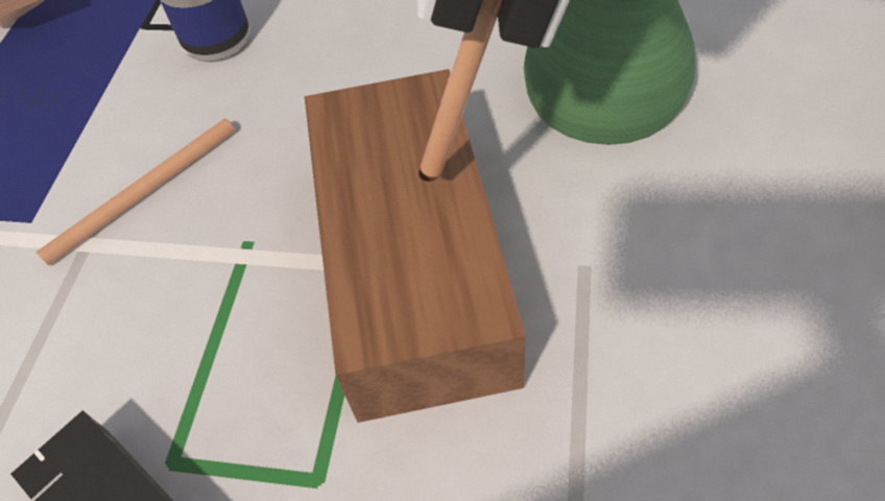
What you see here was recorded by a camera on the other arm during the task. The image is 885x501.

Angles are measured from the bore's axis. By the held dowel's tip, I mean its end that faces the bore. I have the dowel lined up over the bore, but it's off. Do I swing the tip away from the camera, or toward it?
Away from the camera.

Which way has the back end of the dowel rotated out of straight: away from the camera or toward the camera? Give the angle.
Away from the camera, 4°

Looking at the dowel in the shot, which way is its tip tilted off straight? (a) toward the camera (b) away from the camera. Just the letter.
a

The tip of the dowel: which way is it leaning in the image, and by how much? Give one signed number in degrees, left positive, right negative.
20°

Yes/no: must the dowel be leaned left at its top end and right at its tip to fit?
yes

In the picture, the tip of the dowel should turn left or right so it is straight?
right

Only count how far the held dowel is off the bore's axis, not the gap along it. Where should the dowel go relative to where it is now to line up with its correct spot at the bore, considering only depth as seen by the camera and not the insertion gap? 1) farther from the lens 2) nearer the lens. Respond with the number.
1

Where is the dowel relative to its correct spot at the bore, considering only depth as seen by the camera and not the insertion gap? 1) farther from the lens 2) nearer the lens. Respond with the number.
2
